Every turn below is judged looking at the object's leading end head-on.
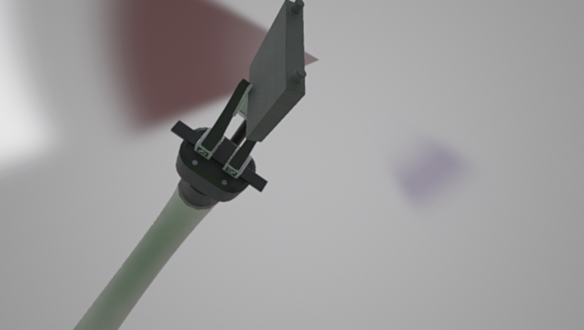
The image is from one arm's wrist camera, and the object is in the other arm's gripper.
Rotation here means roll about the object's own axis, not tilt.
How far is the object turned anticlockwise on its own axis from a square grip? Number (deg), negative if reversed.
+29
